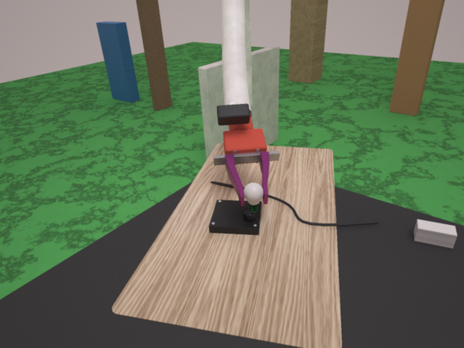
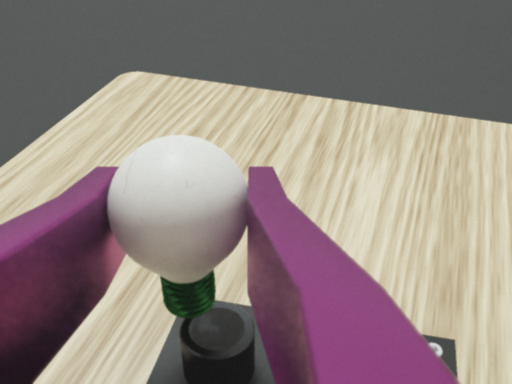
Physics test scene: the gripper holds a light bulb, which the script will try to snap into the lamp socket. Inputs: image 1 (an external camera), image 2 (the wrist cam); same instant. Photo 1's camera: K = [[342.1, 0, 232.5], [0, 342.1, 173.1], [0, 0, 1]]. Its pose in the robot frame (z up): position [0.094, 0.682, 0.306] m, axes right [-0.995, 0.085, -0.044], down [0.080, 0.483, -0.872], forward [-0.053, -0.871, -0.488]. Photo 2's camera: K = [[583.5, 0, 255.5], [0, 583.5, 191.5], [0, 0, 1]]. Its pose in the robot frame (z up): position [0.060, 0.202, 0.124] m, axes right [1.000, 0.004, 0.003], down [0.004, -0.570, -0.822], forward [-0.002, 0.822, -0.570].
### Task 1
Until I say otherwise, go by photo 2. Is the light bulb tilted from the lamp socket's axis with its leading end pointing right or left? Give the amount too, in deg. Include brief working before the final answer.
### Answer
Leading end at (190, 298)
30 mm back along its center line: (178, 196)
If it were straight, that would be at (180, 188)
The difference has a component of 2.0 px left
At about 5.2 px/mm, that's 2.0 / 5.2 = 0.4 mm
Its tail end leans asin(0.4 / 30) = 1° that way, so its leading end points right
Final answer: 1° right
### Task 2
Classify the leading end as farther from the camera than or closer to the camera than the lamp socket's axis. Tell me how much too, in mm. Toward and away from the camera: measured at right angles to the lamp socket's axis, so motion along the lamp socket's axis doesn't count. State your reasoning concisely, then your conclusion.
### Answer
Photo 2: leading end at (190, 298), lamp socket at (217, 327)
Photo 1: leading end at (253, 210), lamp socket at (249, 211)
Let g be the gap along the axis, d the offset away from photo 2's camera, and s the offset to the right in photo 2
s ≈ -5.6 mm
In photo 2 it looks 6.8 mm out along the axis: 0.67 g + 0.74 d + 0.02 s = 6.8
In photo 1 it looks 1.1 mm out along the axis: 0.81 g - 0.57 d - 0.14 s = 1.1
Solving: g = 4.3 mm, d = 5.5 mm
Final answer: 5.5 mm farther
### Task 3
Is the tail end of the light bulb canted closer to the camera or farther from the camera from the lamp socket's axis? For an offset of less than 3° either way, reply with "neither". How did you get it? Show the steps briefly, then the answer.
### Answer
If it were straight, the light bulb would be seen about 45° from end-on
It's seen about 40° from end-on
Its tail end leans 45 - 40 = 5° closer to the camera, so its leading end points farther from the camera
Final answer: closer
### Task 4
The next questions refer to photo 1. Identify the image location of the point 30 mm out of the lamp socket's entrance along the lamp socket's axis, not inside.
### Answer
(248, 193)
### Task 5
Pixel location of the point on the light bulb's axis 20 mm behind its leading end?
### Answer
(253, 197)
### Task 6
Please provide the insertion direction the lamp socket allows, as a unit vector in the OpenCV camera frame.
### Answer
[0.04, 0.87, 0.49]
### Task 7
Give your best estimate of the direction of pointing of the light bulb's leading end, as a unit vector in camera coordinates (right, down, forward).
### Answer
[0.05, 0.91, 0.41]
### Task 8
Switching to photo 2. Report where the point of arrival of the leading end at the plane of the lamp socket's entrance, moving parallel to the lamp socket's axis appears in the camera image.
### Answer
(191, 312)
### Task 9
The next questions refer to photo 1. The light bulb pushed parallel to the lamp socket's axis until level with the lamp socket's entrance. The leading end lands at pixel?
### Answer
(253, 212)
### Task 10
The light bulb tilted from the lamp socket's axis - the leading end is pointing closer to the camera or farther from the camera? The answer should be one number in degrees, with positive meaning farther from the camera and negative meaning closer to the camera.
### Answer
-5
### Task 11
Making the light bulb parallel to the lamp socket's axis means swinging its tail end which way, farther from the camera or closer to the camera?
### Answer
closer
